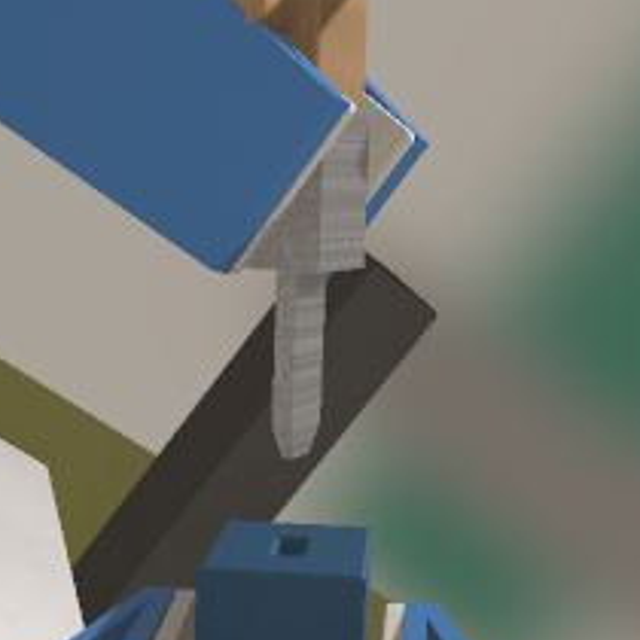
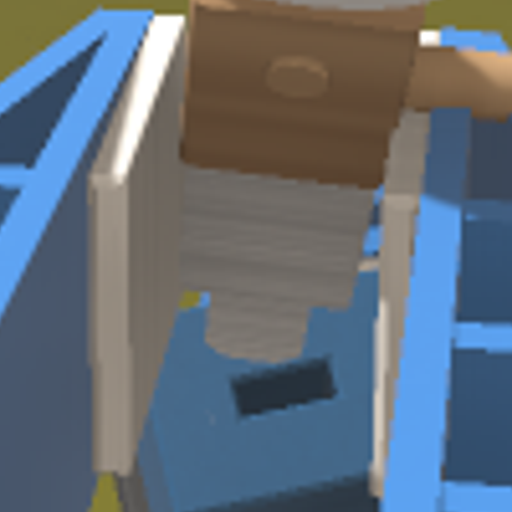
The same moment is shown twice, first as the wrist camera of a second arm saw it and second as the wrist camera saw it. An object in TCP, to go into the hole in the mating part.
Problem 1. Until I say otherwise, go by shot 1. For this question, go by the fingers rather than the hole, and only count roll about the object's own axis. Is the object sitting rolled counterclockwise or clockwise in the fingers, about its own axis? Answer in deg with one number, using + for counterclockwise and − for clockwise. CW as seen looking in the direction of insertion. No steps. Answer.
0.0

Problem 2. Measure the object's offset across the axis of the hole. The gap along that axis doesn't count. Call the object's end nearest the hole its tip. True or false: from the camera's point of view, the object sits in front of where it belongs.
False

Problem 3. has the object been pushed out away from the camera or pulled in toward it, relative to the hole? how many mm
pushed out away from the camera, 2.8 mm

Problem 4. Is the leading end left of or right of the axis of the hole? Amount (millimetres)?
0.2 mm right

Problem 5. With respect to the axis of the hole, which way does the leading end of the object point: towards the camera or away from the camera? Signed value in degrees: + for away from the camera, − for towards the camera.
0.6

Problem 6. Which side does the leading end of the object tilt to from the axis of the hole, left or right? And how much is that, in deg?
0.0°

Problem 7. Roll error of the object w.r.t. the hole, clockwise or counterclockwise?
clockwise

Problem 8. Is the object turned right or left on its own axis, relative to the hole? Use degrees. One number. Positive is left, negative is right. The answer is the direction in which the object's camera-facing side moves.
20.3
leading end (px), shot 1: (295, 455)
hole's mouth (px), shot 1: (290, 546)
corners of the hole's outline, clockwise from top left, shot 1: (280, 536), (306, 537), (300, 555), (273, 554)
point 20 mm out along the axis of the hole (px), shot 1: (297, 328)
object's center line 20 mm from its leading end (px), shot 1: (302, 235)
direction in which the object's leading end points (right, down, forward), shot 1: [-0.02, 0.97, 0.24]
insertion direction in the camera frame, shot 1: [-0.03, 0.97, 0.23]
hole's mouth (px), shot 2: (286, 388)
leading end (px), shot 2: (251, 352)
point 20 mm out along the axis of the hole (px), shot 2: (307, 265)
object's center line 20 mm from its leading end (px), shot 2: (272, 217)
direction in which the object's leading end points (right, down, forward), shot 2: [-0.04, 0.55, 0.83]
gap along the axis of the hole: 8.0 mm
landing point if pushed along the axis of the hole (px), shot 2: (246, 397)
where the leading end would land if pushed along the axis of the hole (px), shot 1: (292, 538)
